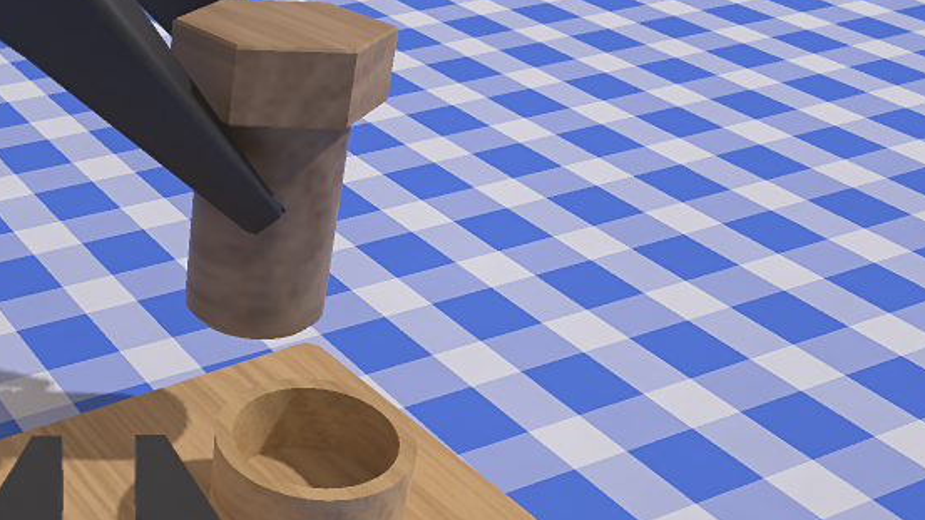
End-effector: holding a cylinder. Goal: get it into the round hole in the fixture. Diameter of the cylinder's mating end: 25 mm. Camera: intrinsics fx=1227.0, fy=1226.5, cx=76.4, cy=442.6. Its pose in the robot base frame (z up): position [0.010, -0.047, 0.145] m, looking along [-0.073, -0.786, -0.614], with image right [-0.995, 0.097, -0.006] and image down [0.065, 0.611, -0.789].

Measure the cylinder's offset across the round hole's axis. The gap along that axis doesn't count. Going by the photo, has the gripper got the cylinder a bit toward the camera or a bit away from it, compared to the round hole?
A bit away from the camera, 26.9 mm.

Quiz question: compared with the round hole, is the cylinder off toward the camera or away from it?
Away from it

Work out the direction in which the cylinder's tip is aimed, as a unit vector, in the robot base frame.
[0.04, 0.09, -0.99]

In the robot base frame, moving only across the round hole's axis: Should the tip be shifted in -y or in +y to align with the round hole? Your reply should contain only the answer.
+y

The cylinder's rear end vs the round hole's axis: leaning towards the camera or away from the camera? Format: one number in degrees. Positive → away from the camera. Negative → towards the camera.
+5.8

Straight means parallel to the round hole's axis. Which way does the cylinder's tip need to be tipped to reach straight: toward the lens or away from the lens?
Away from the lens, by 5.8°.

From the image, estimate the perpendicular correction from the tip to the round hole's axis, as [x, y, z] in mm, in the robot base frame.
[-4.8, 29.5, 0.0]

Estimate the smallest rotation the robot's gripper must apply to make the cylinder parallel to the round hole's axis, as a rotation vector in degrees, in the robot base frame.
[-5, 2, 0]

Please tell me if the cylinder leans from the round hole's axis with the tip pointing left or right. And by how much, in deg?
left, 0.8°
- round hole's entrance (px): [315, 435]
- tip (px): [252, 312]
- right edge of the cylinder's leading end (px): [310, 319]
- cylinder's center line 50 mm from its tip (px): [284, 31]
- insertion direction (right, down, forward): [0.01, 0.79, 0.61]
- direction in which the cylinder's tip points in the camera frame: [-0.03, 0.84, 0.54]
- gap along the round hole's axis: 6.0 mm
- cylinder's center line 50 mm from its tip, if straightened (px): [278, 40]
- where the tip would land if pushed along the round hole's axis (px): [249, 340]
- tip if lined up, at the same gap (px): [319, 406]
